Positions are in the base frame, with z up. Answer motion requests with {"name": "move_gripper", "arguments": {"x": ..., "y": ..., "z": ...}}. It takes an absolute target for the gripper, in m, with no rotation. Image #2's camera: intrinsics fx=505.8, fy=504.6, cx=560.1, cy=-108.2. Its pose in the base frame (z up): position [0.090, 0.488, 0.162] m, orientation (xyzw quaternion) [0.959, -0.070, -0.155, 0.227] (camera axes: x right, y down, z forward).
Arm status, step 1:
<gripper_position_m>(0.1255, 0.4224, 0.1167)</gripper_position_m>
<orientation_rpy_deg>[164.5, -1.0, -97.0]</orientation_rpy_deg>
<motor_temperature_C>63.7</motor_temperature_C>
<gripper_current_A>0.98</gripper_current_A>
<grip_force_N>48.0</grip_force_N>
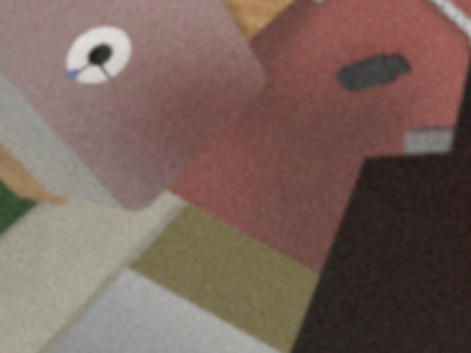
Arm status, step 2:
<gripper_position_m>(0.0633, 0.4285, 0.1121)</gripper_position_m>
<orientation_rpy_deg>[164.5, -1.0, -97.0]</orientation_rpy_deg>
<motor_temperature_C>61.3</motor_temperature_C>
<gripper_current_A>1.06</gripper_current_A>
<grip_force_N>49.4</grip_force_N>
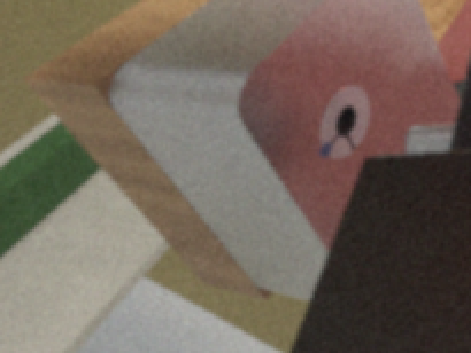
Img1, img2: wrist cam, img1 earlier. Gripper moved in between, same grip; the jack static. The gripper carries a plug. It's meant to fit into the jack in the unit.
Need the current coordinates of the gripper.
(0.0633, 0.4285, 0.1121)
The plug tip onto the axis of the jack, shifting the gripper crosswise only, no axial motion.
{"name": "move_gripper", "arguments": {"x": 0.0633, "y": 0.4277, "z": 0.1092}}
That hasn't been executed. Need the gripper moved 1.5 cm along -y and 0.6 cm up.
{"name": "move_gripper", "arguments": {"x": 0.0633, "y": 0.4135, "z": 0.1181}}
